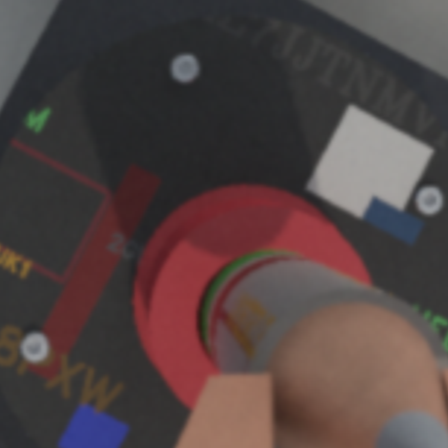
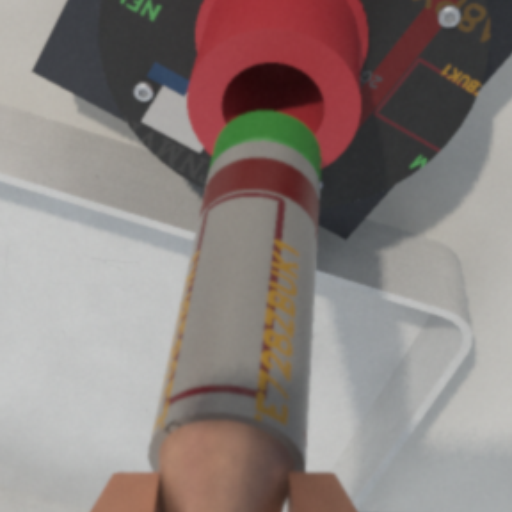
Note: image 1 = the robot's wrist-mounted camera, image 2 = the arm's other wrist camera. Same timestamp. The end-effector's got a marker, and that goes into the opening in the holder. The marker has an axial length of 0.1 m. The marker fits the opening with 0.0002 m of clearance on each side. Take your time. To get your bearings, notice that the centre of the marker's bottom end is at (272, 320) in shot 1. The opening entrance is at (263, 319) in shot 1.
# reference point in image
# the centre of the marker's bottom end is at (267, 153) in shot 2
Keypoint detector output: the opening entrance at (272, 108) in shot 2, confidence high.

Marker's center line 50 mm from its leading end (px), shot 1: (327, 371)
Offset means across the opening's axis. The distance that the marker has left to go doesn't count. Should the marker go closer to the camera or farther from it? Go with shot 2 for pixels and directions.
Closer
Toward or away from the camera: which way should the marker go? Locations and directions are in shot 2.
Toward the camera
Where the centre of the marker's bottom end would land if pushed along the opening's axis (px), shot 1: (263, 309)
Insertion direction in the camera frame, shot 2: [0.11, -0.60, 0.79]
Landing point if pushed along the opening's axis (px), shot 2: (272, 115)
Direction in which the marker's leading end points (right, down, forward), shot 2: [0.11, -0.61, 0.78]
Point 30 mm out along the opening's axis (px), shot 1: (287, 349)
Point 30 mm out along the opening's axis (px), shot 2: (261, 205)
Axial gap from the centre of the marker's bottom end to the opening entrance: 13 mm
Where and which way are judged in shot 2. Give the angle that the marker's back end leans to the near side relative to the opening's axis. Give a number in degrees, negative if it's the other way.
-1
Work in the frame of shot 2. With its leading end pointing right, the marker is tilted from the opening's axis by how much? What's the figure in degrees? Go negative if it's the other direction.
0
